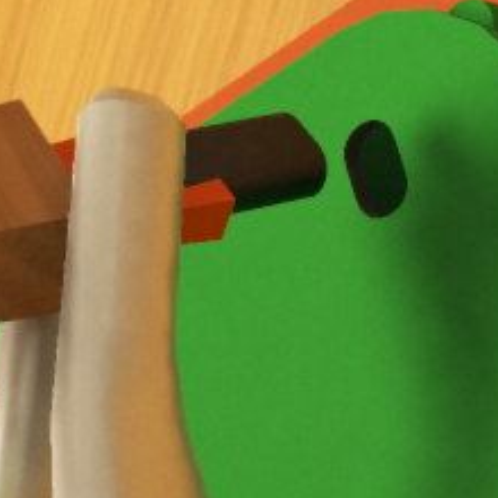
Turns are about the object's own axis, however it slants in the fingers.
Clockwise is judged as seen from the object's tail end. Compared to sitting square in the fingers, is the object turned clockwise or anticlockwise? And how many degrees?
24° anticlockwise

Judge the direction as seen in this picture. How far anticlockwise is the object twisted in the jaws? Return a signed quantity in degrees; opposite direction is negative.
24

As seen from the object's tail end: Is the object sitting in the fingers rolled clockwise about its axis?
No
